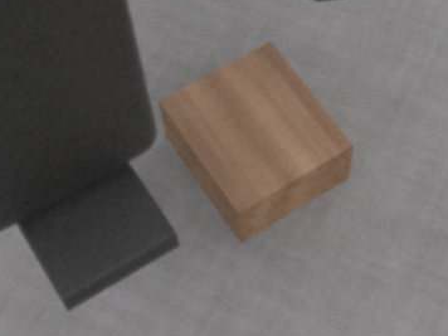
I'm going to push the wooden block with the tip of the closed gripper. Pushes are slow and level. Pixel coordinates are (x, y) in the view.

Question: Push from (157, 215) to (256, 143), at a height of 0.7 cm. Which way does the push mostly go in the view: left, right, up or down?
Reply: right

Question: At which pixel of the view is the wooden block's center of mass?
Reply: (255, 141)

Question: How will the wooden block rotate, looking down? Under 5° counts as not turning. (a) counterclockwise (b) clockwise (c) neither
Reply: c
